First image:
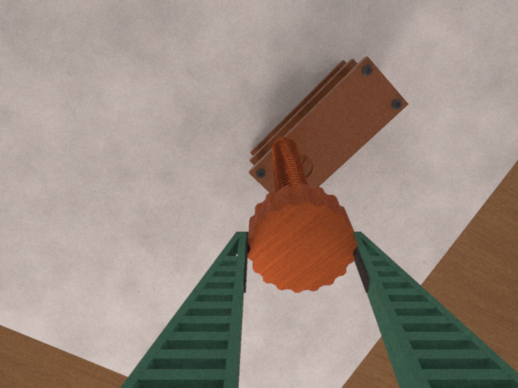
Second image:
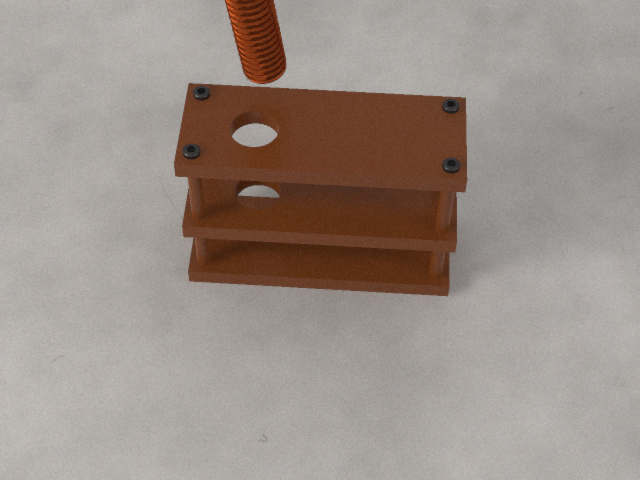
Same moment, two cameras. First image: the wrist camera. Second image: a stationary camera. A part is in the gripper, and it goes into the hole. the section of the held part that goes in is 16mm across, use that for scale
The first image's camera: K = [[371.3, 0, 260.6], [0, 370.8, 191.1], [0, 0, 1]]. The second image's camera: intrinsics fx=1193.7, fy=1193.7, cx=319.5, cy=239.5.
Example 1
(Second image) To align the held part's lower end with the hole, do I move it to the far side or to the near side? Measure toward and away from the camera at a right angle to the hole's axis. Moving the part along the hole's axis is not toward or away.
Near side
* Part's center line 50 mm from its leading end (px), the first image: (290, 184)
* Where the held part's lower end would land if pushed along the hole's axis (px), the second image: (266, 92)
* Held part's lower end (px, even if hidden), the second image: (265, 67)
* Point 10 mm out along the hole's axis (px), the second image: (253, 108)
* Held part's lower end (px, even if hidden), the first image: (284, 149)
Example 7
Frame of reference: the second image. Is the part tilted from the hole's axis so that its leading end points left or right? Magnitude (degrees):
Right, 7 degrees
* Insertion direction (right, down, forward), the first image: [-0.01, -0.30, 0.95]
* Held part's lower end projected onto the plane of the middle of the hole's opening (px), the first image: (283, 145)
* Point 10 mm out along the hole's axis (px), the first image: (301, 171)
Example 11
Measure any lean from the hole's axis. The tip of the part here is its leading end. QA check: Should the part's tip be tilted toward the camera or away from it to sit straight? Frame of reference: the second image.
The tip should be tilted 5° toward the camera.
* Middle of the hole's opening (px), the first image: (299, 167)
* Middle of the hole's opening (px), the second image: (254, 128)
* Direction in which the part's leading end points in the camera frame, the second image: [0.11, 0.53, 0.84]
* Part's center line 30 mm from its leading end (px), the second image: (251, 8)
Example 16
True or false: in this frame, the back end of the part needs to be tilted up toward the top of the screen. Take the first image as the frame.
True
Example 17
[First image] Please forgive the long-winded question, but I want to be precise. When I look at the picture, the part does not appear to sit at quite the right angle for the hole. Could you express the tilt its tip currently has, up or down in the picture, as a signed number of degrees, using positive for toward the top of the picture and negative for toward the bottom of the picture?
+9°
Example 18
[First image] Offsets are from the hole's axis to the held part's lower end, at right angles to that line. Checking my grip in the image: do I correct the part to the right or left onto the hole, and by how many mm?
Right, 11 mm
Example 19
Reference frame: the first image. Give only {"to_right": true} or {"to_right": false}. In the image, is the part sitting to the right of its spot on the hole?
{"to_right": false}
